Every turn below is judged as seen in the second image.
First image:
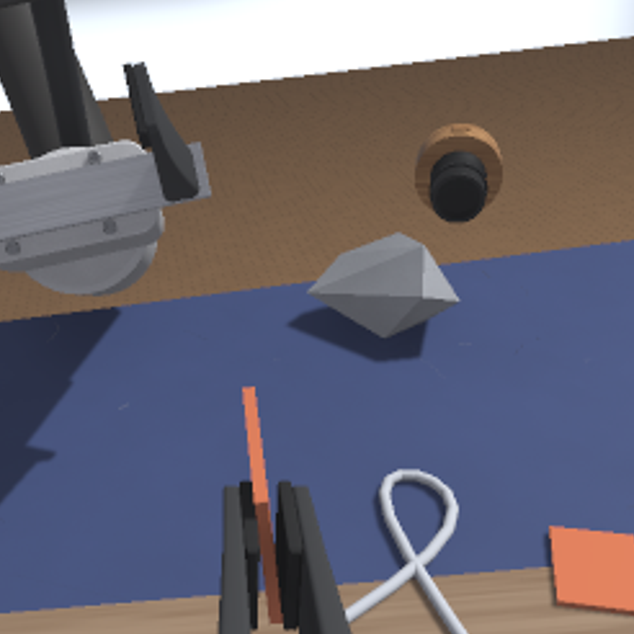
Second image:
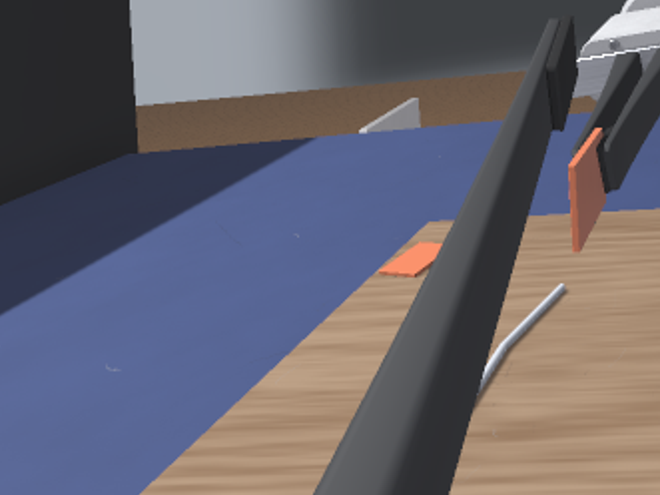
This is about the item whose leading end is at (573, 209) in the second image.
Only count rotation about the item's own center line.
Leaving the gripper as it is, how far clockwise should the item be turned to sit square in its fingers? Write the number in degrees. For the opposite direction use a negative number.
-7
